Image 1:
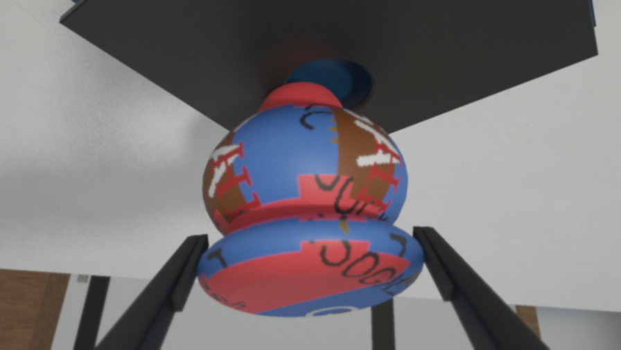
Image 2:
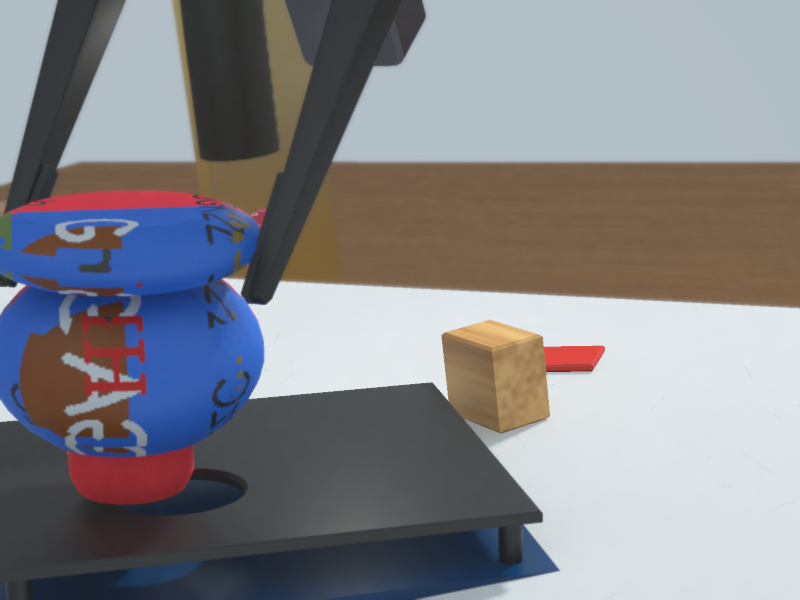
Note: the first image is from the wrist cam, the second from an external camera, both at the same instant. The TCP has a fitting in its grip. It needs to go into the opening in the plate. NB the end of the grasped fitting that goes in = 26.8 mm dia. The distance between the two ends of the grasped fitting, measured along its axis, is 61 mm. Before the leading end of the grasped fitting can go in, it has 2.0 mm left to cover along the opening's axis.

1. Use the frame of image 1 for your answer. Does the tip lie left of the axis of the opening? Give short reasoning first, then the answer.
Tip at (300, 106), opening at (328, 91)
Gap along the axis ≈ 2.0 mm
Pushed straight in, it lands at (300, 101)
Its miss has a component of 29.3 px left
Scale that way ≈ 3.16 px/mm
Offset = 29.3 / 3.16 = 9.3 mm
So: Yes
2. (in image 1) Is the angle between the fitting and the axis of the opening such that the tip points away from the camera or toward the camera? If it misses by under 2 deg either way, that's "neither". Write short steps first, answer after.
Tip at (300, 106)
50 mm back along its center line: (310, 257)
If it were straight, that would be at (304, 258)
The difference has a component of 0.8 px toward the camera
At about 1.19 px/mm, that's 0.8 / 1.19 = 0.7 mm
Its tail end leans asin(0.7 / 50) = 1° that way, so its tip points away from the camera
So: neither
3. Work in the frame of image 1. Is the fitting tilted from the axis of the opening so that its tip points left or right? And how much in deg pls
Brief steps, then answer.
Tip at (300, 106)
50 mm back along its center line: (310, 257)
If it were straight, that would be at (304, 258)
The difference has a component of 6.1 px right
At about 3.77 px/mm, that's 6.1 / 3.77 = 1.6 mm
Its tail end leans asin(1.6 / 50) = 2° that way, so its tip points left
So: 2 deg left
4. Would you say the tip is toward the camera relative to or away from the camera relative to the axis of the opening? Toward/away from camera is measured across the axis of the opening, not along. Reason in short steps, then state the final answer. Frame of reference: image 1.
Image 1: tip at (300, 106), opening at (328, 91)
Image 2: tip at (132, 485), opening at (181, 490)
Let g be the gap along the axis, d the offset away from image 1's camera, and s the offset to the right in image 1
s ≈ -9.3 mm
In image 1 it looks 4.2 mm out along the axis: 0.78 g + 0.63 d + 0.03 s = 4.2
In image 2 it looks 2.0 mm out along the axis: 0.94 g - 0.3 d - 0.17 s = 2.0
Solving: g = 1.9 mm, d = 4.7 mm
So: Away
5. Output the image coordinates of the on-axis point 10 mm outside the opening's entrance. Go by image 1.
(330, 117)
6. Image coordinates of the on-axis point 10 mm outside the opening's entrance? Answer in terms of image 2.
(178, 447)
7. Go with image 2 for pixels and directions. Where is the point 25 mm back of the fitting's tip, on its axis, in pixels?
(128, 374)
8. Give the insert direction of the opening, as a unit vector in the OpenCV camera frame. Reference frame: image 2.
[0.03, 0.97, 0.24]
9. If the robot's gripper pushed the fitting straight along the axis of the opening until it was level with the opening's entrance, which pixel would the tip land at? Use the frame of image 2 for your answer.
(133, 494)
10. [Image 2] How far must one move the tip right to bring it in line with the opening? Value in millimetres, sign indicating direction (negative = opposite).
10.3
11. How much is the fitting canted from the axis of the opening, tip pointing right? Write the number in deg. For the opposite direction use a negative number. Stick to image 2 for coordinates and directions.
-2
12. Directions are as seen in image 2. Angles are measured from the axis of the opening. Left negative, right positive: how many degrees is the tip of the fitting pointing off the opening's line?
-2°
